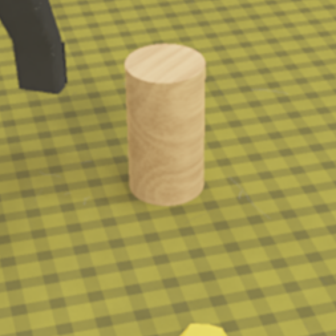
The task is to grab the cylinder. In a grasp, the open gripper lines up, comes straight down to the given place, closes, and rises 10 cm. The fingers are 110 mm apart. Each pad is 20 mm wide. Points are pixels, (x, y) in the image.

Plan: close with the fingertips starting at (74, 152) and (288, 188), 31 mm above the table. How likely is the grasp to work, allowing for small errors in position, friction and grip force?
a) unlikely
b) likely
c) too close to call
a
